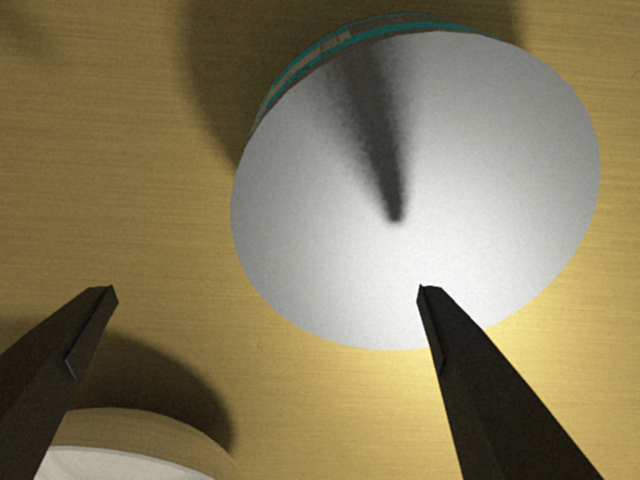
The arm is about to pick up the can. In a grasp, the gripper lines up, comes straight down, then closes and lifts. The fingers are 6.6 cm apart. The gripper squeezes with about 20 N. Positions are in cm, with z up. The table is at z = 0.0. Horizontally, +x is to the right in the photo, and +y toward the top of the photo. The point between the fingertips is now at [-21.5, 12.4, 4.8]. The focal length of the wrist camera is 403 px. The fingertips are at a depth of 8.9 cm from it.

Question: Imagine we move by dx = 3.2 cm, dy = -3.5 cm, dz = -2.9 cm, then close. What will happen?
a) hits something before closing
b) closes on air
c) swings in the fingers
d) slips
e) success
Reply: d

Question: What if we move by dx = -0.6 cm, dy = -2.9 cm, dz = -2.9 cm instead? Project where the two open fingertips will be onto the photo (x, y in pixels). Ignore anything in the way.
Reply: [160, 299] and [367, 299]

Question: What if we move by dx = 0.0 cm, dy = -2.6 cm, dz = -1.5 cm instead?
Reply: [163, 324] and [393, 323]

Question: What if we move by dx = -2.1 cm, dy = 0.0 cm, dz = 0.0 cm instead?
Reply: [19, 294] and [322, 293]

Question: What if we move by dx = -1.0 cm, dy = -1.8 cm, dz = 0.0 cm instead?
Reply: [97, 349] and [367, 347]

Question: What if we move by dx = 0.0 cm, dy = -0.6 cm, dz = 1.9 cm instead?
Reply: [84, 387] and [434, 385]

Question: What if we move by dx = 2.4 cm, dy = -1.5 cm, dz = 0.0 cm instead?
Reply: [233, 339] and [505, 338]
